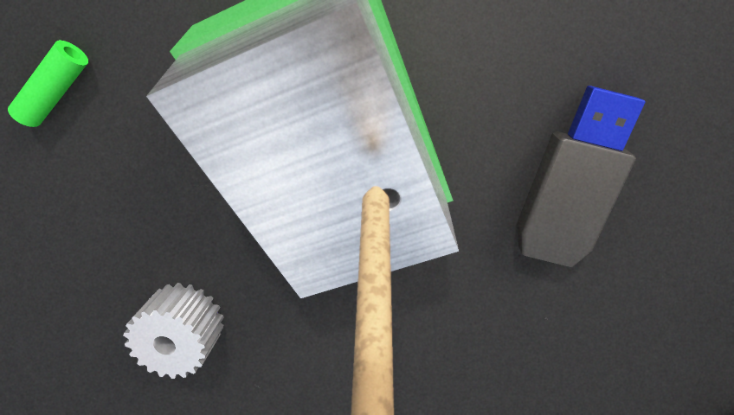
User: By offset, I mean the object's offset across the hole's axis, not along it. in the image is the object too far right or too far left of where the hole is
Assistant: too far left
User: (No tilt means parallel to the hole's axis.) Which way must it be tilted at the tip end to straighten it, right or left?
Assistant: left
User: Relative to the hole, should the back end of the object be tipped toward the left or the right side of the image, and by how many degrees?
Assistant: Toward the right side, 2 degrees
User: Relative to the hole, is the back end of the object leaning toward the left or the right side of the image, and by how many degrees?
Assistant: Toward the left side, 2 degrees
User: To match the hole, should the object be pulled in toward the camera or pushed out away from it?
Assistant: Pushed out
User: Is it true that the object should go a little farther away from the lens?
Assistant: Yes
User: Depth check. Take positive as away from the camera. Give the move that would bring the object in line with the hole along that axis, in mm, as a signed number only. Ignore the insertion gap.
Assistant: +7.4
